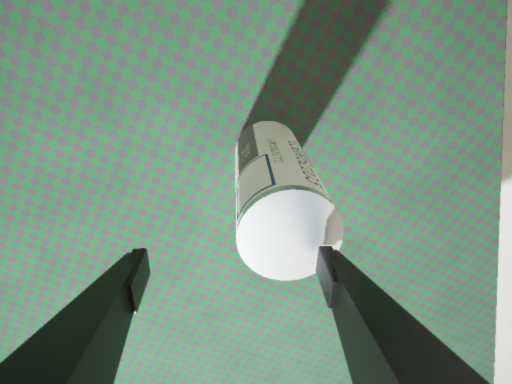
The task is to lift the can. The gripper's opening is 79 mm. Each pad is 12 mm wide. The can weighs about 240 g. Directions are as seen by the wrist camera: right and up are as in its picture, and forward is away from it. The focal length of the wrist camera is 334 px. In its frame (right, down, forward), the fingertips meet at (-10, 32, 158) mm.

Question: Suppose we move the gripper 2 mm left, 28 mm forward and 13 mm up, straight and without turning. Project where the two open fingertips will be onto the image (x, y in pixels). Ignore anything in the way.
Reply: (162, 226) and (304, 225)

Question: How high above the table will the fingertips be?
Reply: 112 mm

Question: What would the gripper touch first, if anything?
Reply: The can
